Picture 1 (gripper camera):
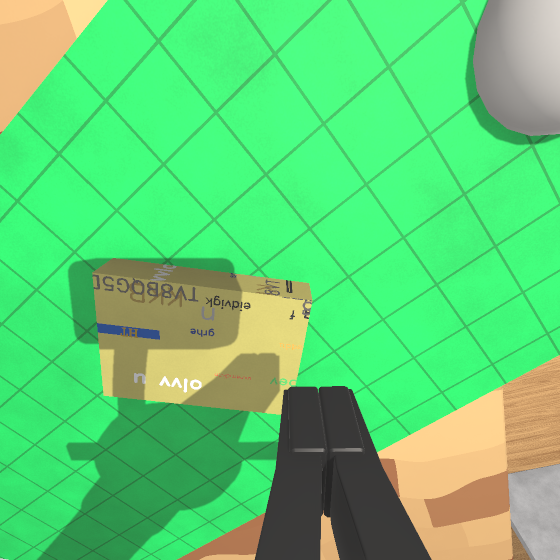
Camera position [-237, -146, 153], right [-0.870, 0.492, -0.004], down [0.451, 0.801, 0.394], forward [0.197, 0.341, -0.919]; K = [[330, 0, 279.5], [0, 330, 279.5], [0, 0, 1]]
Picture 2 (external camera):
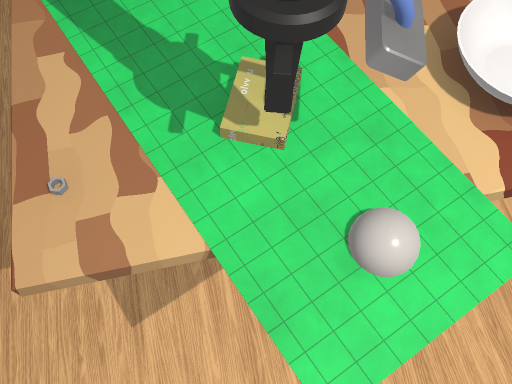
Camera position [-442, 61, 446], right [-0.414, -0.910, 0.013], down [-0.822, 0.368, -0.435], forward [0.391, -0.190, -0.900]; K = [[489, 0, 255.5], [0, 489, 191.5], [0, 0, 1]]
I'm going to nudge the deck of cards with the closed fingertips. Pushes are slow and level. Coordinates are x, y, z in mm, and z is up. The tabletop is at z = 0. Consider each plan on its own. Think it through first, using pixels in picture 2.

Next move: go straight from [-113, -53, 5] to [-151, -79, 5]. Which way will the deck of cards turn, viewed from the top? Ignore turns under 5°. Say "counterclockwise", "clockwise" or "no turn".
Center of mass: [262, 102]
Path: [221, 84] to [257, 101]
The line of the push goes through the center of mass.
That leaves almost no lever to turn it.
Answer: no turn

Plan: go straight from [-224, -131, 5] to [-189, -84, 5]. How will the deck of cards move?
Center of mass: [262, 102]
Path: [329, 137] to [275, 126]
Looking along the push, its line passes 25 mm left of the center of mass.
Pushing on the left turns it clockwise.
Answer: It slides, and turns clockwise by about 20° (seen from above).

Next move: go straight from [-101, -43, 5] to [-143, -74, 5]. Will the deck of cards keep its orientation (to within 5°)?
Center of mass: [262, 102]
Path: [209, 79] to [249, 97]
Looking along the push, its line passes 1 mm left of the center of mass.
That leaves almost no lever to turn it.
Answer: Yes
